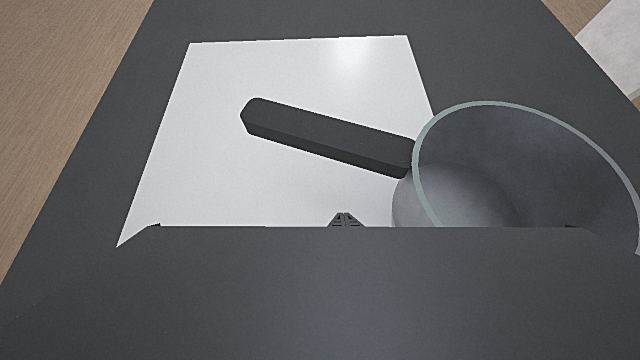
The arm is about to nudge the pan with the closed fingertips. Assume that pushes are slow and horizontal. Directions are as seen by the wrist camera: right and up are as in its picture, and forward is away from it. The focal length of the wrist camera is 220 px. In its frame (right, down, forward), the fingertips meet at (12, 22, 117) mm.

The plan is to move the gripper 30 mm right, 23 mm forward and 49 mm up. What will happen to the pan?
It slides, and turns clockwise by about 15° (seen from above).

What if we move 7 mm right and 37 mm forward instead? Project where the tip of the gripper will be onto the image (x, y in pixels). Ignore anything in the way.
(347, 210)

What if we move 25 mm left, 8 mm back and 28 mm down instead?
(294, 280)
